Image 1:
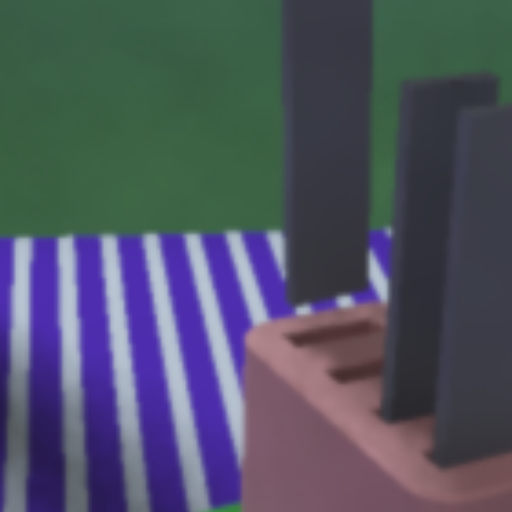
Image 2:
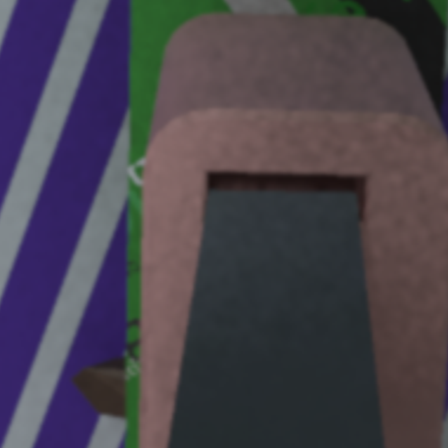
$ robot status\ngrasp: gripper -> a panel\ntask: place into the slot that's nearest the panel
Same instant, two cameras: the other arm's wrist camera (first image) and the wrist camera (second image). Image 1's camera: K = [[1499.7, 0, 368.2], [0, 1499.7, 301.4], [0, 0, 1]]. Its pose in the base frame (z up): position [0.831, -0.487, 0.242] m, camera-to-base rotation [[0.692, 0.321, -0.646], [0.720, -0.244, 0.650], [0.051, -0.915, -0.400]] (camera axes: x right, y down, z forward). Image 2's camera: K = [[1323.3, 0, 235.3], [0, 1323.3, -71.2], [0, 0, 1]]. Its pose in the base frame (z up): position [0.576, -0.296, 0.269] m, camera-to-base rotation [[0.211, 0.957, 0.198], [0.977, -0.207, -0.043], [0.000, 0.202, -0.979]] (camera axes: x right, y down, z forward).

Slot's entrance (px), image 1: x=334, y=332
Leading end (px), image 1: x=327, y=296
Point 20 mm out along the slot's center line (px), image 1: x=338, y=236
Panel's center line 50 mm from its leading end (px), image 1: x=327, y=44
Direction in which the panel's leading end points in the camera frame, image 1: [-0.01, 0.91, 0.42]
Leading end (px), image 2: x=282, y=205
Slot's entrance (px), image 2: x=285, y=198
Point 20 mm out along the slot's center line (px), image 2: x=292, y=274
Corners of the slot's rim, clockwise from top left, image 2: x=206, y=173, x=366, y=177, x=364, y=223, x=205, y=219
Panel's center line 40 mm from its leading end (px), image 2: x=277, y=395
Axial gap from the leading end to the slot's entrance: 6.8 mm
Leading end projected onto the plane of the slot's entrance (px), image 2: x=280, y=182
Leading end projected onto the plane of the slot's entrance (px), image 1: x=325, y=328
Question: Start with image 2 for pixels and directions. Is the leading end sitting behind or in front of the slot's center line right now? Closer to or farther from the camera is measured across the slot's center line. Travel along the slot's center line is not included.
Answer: In front
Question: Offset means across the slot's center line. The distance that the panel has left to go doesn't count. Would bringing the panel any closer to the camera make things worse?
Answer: Yes
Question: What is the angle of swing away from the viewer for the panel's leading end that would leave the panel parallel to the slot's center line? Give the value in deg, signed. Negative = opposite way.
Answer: 0
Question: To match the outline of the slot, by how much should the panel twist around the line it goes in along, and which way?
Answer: Clockwise, 2°.
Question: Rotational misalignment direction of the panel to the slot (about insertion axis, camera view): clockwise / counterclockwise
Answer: counterclockwise
